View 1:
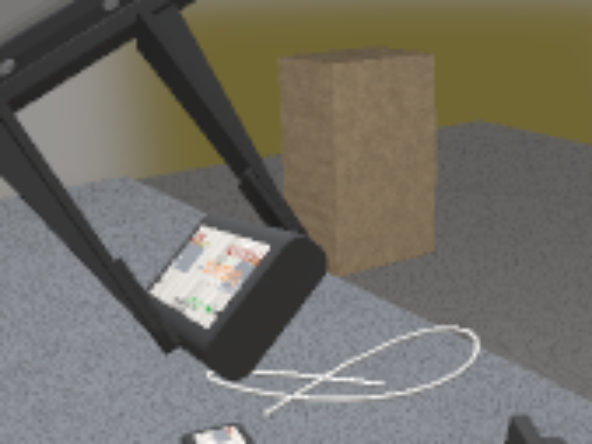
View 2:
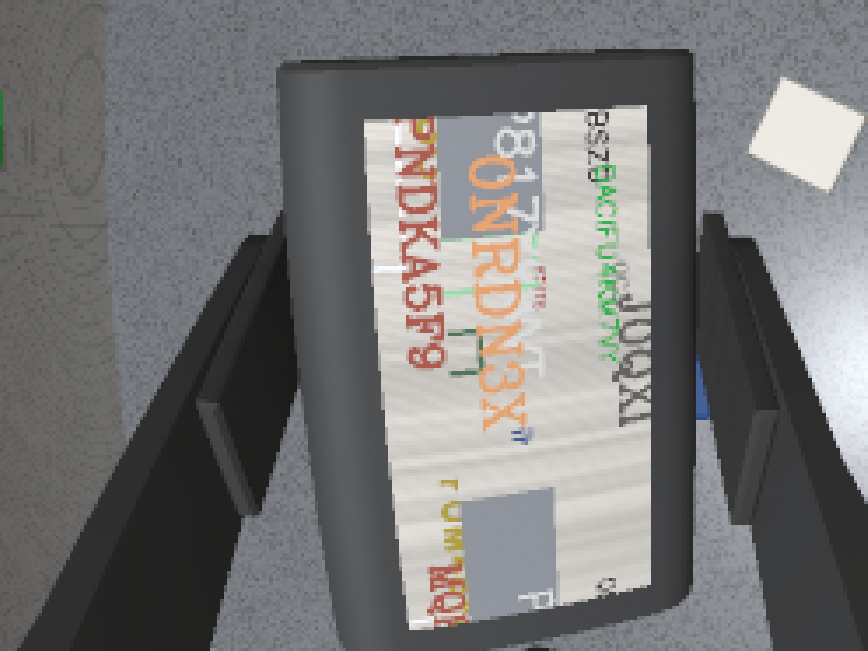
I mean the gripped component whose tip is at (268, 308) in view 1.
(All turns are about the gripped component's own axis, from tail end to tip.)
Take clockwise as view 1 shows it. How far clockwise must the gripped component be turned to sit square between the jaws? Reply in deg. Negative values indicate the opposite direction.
17
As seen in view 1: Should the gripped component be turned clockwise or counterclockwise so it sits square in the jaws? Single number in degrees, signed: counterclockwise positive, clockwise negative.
-17
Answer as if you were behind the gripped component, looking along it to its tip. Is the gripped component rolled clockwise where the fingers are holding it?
Yes
